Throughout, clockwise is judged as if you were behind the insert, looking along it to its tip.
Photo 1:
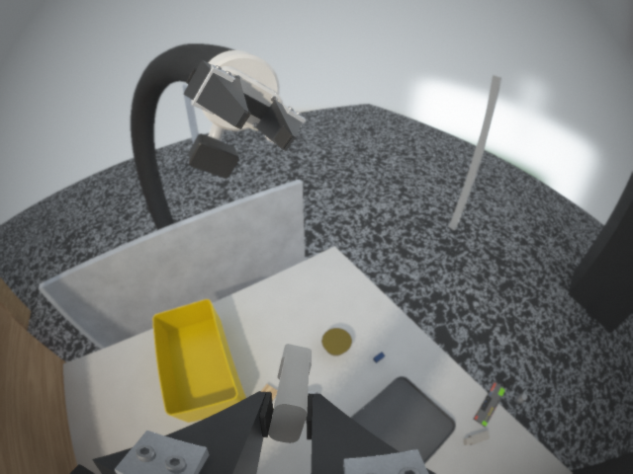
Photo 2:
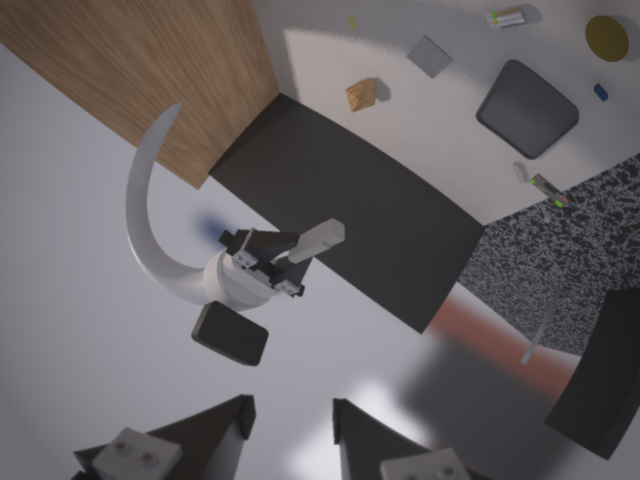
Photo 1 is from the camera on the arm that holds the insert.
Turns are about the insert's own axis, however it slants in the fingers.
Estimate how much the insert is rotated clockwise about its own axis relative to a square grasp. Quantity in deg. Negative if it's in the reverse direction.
13
